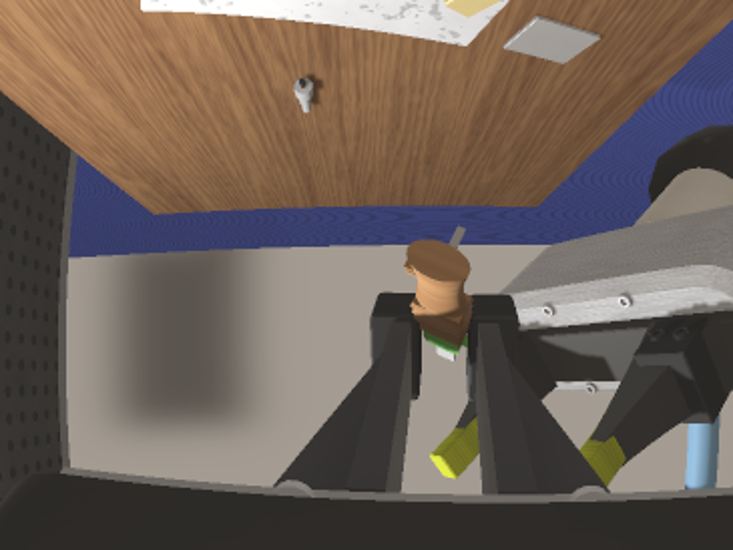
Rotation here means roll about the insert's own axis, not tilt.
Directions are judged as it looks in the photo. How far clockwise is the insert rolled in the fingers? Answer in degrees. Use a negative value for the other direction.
23

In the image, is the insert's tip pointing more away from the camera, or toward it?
Away

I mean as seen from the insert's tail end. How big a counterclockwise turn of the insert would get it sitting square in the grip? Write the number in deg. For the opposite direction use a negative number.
23

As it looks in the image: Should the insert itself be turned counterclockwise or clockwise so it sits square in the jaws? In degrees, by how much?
23° counterclockwise
